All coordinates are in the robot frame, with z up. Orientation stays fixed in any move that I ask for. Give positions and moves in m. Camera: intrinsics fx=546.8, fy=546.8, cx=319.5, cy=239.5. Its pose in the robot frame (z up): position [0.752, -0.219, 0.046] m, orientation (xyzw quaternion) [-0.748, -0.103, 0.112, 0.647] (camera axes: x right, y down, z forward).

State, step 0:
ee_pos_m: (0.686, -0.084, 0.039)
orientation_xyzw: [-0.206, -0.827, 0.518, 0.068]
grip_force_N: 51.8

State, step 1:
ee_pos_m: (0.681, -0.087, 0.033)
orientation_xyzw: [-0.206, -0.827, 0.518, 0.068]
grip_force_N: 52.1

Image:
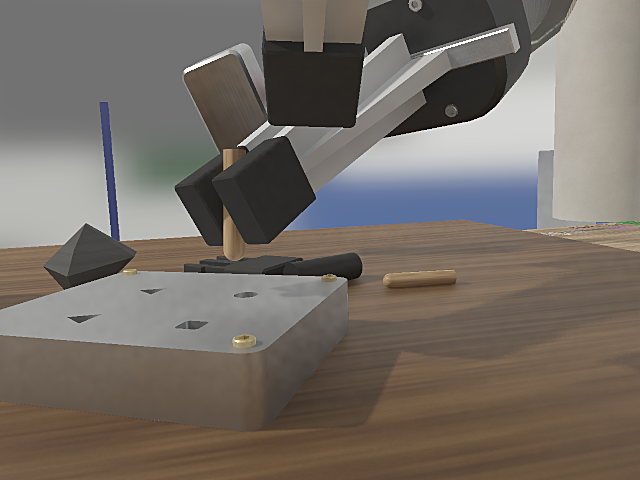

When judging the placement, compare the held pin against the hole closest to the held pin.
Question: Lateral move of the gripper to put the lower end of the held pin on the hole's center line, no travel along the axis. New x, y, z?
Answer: (0.682, -0.084, 0.033)

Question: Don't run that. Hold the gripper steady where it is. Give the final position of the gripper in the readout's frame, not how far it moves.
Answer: (0.681, -0.087, 0.033)

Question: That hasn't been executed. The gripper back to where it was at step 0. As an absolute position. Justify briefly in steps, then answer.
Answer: Now at (0.681, -0.087, 0.033)
Move by (0.005, 0.003, 0.006)
x: 0.681 + 0.005 = 0.686
y: -0.087 + 0.003 = -0.084
z: 0.033 + 0.006 = 0.039
=> (0.686, -0.084, 0.039)
